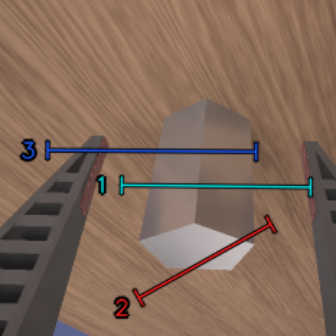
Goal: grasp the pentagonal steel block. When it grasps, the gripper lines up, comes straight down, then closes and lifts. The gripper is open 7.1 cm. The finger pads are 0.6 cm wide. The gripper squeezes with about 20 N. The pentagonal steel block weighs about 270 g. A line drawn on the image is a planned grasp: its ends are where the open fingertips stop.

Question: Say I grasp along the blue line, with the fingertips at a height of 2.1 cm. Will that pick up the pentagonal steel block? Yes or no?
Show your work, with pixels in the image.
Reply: Open fingertips: [47, 150] and [256, 151]
Way in: clear.
The fingers overlap it by 2.4 cm from their tips.
They meet a corner or a slope.
That's too steep for friction to hold.
Answer: No
